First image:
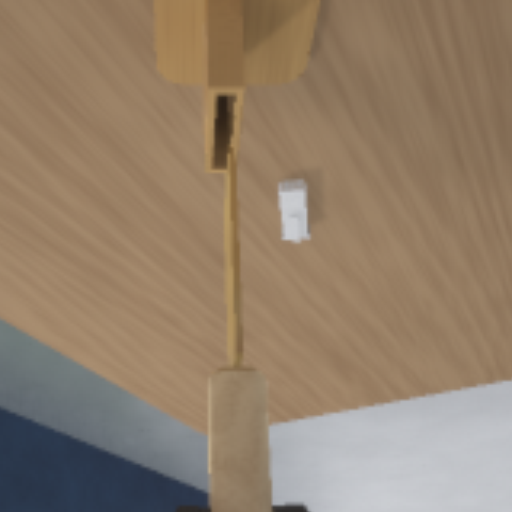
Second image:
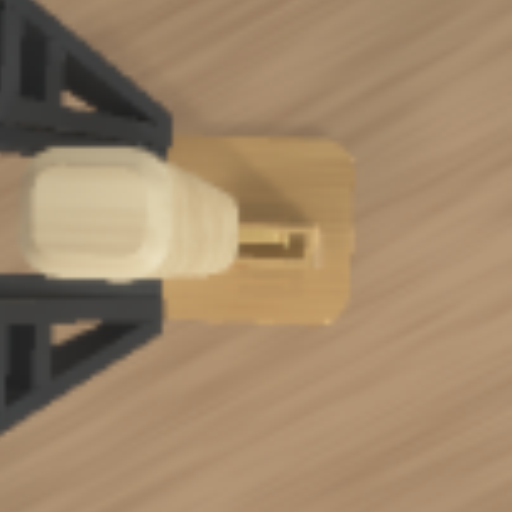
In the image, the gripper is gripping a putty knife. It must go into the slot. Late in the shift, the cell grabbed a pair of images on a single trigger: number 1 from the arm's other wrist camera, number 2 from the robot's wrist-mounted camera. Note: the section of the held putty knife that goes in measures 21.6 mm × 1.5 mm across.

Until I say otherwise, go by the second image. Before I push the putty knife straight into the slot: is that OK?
Yes. It's lined up and straight, so slide it straight in.
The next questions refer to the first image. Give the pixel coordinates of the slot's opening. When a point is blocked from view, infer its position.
[223, 134]
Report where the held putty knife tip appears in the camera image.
[228, 165]
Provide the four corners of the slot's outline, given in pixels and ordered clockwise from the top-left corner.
[216, 95], [236, 95], [229, 168], [212, 168]
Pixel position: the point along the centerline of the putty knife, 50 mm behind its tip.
[235, 357]
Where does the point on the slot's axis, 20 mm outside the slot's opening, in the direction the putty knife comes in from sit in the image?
[225, 203]
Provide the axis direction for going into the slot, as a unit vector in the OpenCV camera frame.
[-0.01, -0.94, 0.34]
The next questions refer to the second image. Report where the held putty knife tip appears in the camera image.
[233, 239]
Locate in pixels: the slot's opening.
[241, 244]
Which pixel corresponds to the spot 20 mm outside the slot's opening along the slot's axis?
[229, 243]
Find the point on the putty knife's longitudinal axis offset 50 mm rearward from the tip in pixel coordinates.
[193, 231]
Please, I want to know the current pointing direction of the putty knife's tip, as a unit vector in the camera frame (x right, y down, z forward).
[0.15, 0.03, 0.99]
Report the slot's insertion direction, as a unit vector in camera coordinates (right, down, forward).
[0.14, 0.03, 0.99]
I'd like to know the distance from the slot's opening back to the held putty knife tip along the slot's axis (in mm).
9 mm
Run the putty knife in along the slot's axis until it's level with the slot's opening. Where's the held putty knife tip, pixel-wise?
[239, 240]
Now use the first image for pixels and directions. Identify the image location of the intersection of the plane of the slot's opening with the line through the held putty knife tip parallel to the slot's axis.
[227, 133]
